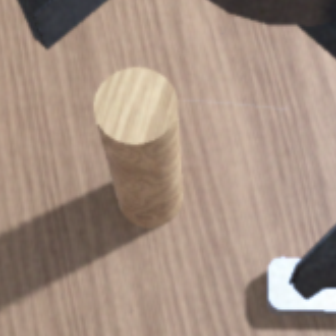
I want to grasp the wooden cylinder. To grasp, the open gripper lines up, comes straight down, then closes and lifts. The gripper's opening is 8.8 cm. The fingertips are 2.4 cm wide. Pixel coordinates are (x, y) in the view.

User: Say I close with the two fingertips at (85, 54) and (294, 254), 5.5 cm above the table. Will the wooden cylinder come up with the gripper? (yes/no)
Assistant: yes
